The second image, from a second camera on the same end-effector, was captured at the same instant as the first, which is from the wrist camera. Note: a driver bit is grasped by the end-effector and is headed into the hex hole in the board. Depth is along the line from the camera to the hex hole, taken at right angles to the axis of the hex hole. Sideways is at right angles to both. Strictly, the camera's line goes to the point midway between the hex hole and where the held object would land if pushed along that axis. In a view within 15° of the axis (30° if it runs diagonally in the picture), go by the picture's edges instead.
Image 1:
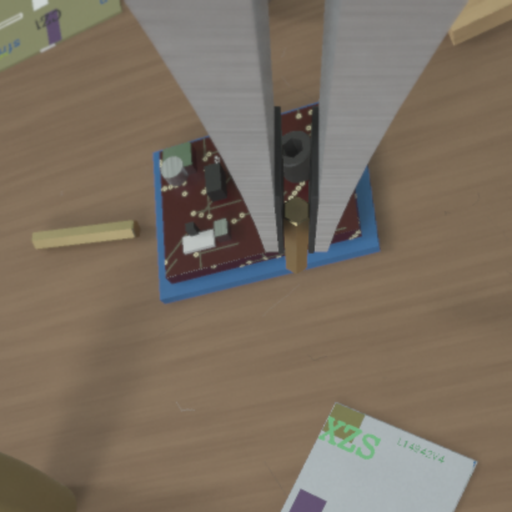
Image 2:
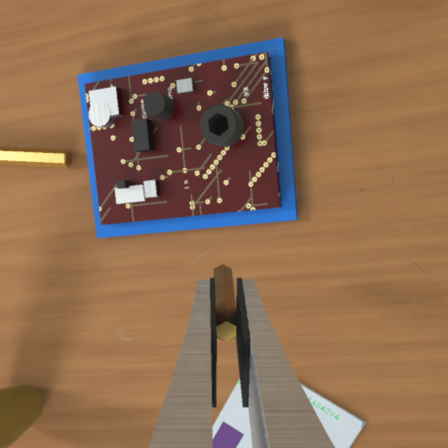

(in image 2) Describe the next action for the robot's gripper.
Swing the driver bit's back end 14° up in the image and 17° away from the camera, pivoting on its tip. Roll it 8° counterclockwise, as seen from its back end. Shift the driver bit 42.7 mm up in the image and 5.1 mm away from the camera. Then push it straight in.
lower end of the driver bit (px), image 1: (296, 262)
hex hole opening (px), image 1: (292, 147)
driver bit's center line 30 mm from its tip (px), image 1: (296, 224)
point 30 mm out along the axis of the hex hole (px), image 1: (256, 70)
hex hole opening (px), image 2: (218, 124)
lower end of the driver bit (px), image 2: (222, 273)
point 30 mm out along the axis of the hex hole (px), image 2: (185, 110)
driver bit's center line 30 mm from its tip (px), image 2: (225, 316)
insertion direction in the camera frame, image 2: [0.29, -0.16, 0.94]
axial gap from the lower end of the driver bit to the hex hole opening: 10.5 mm
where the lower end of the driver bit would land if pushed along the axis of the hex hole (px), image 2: (231, 269)
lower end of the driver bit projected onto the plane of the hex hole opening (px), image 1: (307, 281)
